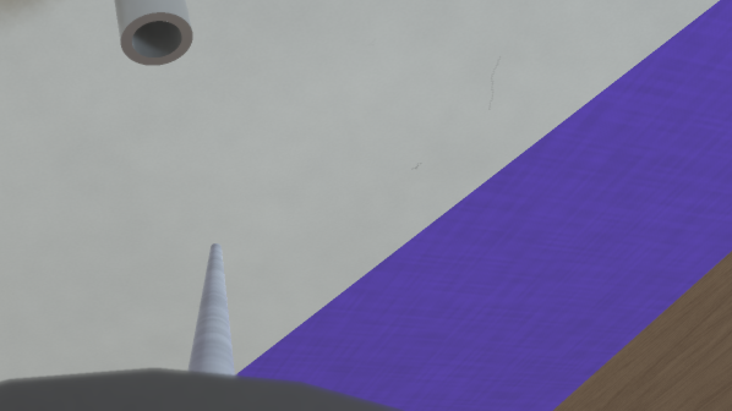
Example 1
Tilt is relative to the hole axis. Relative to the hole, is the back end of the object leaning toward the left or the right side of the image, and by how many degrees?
Toward the left side, 9 degrees
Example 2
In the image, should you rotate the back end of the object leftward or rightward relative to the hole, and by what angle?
Rightward, 9°
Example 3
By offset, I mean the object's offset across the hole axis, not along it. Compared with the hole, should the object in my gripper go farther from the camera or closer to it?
It should go closer to the camera.
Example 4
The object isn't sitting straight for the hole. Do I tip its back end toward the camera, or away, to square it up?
Away
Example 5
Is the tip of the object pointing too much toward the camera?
No
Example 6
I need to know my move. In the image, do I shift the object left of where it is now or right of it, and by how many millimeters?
Left of it, 3 mm
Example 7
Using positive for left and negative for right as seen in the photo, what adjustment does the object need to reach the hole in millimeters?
+3 mm
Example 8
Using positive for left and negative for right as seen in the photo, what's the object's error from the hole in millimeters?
-3 mm
